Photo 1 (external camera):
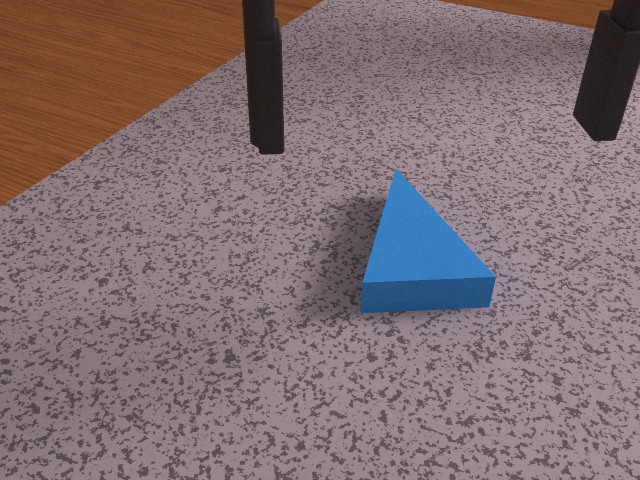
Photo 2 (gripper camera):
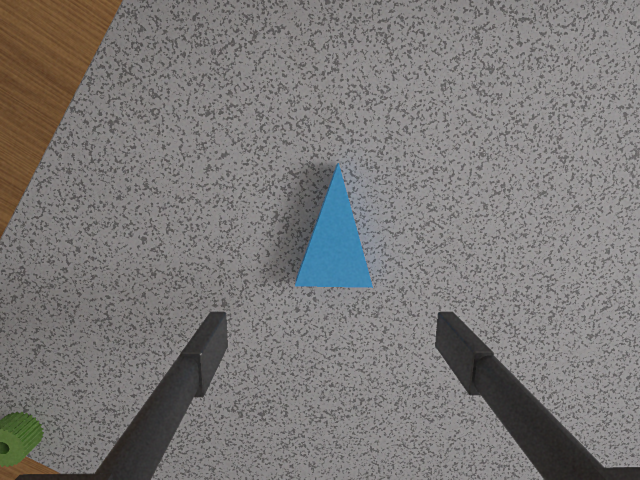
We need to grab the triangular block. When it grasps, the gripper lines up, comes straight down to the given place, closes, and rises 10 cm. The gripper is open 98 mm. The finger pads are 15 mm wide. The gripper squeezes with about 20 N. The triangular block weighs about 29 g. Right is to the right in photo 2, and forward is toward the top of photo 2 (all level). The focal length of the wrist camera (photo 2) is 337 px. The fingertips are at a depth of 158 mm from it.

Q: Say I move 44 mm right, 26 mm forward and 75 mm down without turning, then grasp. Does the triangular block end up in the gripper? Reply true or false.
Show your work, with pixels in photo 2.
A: Open fingertips: [319, 241] and [463, 242]
Their height above the table: 3 mm
Way in: a finger hits the triangular block at [318, 258].
Answer: false

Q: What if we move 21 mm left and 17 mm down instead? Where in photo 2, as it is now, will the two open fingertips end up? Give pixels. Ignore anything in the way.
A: [194, 314] and [383, 314]

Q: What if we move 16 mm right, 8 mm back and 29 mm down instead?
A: [269, 317] and [444, 317]

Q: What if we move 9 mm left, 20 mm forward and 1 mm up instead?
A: [203, 289] and [419, 289]
